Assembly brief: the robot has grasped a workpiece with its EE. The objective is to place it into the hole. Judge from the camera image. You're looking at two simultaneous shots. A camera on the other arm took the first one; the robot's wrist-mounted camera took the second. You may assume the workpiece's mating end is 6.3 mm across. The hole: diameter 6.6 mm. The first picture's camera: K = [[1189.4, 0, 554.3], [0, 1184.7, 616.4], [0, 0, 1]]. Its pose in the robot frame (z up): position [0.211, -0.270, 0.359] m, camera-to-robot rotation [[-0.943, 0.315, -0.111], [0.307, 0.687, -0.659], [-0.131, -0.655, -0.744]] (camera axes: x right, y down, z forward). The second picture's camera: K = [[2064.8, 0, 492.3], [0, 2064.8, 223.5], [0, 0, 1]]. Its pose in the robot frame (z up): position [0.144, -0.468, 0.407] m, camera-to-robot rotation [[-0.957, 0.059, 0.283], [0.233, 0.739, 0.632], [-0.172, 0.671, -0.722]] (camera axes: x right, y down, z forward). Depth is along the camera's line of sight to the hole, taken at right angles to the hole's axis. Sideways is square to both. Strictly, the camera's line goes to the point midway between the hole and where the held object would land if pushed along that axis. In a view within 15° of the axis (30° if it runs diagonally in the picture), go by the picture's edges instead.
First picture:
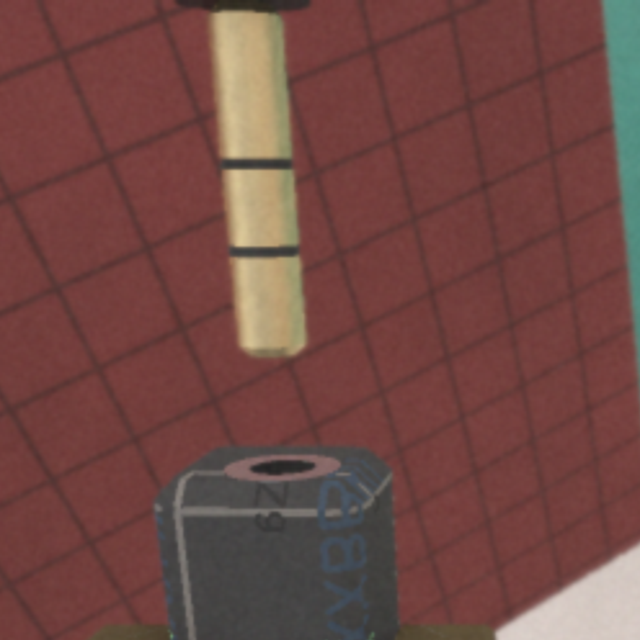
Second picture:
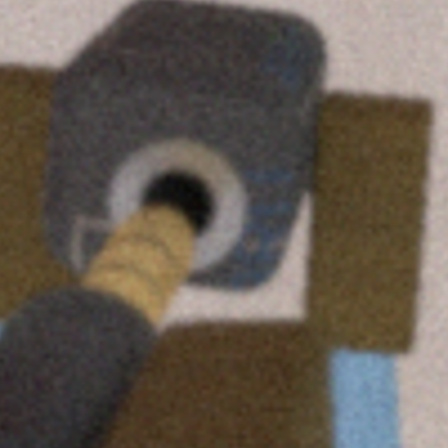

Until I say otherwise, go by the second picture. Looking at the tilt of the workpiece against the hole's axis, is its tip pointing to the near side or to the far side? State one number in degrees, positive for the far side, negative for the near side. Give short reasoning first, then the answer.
Tip at (156, 242)
30 mm back along its center line: (82, 370)
If it were straight, that would be at (82, 370)
The difference has a component of 0.0 px to the near side
At about 14.4 px/mm, that's 0.0 / 14.4 = 0.0 mm
Its back end leans asin(0.0 / 30) = 0° that way
Final answer: 0
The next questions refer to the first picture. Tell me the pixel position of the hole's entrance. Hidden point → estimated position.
(282, 467)
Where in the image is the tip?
(273, 353)
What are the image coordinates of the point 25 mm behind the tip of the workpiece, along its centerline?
(248, 67)
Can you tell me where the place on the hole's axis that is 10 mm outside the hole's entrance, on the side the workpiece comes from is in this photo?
(274, 365)
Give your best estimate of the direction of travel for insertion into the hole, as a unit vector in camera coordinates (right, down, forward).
[0.00, 0.94, 0.35]
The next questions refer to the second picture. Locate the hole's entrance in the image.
(177, 206)
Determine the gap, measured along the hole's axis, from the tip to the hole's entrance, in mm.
11.1 mm
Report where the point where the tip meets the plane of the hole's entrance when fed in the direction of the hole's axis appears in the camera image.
(177, 206)
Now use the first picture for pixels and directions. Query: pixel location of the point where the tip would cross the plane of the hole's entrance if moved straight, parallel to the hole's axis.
(282, 467)
